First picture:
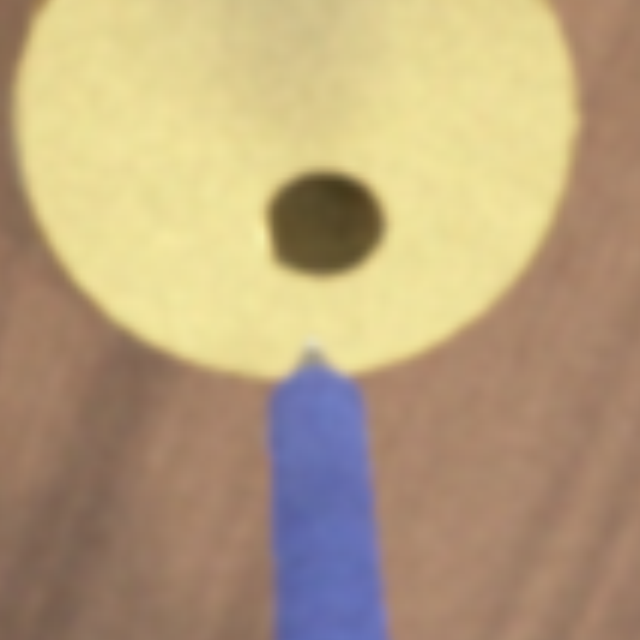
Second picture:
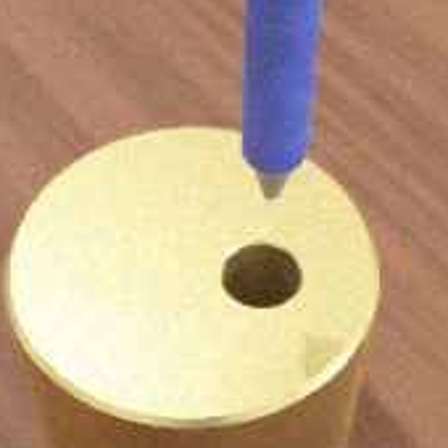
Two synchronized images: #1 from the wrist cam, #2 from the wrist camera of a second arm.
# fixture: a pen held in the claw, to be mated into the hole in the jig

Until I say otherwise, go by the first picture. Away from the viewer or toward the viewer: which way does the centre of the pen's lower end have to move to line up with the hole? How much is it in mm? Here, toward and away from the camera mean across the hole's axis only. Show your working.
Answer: The first picture: leading end at (312, 342), hole at (323, 226)
The second picture: leading end at (270, 204), hole at (261, 273)
Let g be the gap along the axis, d the offset away from the first picture's camera, and s the offset to the right in the first picture
s ≈ -1.7 mm
In the first picture it looks 9.0 mm out along the axis: 0.47 g + 0.89 d + 0.01 s = 9.0
In the second picture it looks 8.0 mm out along the axis: 0.59 g - 0.33 d + 0.74 s = 8.0
Solving: g = 16.5 mm, d = 1.4 mm
Final answer: Toward, 1.4 mm

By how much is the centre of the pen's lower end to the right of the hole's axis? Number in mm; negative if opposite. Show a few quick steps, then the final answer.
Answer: Leading end at (312, 342), hole at (323, 226)
Gap along the axis ≈ 16.6 mm
Pushed straight in, it lands at (305, 242)
Its miss has a component of 19.7 px to the left
Scale that way ≈ 11.64 px/mm
Offset = 19.7 / 11.64 = 1.7 mm
Final answer: -1.7

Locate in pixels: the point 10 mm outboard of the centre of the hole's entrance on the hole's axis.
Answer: (328, 284)

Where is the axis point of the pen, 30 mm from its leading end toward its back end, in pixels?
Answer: (327, 574)

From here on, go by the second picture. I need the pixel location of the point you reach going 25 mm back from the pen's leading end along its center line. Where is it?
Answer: (280, 42)

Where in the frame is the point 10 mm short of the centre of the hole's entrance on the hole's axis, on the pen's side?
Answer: (264, 225)

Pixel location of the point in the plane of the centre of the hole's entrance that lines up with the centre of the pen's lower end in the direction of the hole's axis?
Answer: (265, 287)
